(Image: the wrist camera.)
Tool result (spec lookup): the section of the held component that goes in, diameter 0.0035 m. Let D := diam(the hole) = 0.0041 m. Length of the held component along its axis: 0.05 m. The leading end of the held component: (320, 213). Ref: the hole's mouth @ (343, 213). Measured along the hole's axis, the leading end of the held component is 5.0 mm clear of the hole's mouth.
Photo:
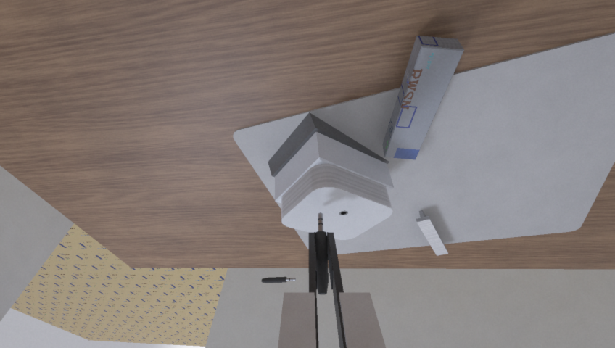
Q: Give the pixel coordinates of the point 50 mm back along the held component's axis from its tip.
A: (322, 293)

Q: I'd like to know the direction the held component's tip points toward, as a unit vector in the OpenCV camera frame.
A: [0.00, -0.83, 0.55]

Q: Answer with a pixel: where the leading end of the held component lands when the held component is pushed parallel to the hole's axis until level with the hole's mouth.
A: (319, 206)

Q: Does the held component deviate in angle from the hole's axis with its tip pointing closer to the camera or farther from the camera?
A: closer

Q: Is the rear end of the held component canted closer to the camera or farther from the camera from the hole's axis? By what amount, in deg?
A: farther, 4°

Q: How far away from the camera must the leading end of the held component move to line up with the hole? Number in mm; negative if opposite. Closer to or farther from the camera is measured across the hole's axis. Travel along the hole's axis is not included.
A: 12.3

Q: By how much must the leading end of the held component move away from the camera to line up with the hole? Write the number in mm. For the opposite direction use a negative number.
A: 12.3

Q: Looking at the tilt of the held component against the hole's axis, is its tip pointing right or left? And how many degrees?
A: right, 4°

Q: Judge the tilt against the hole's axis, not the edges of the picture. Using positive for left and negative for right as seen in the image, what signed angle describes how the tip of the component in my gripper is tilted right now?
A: -4°
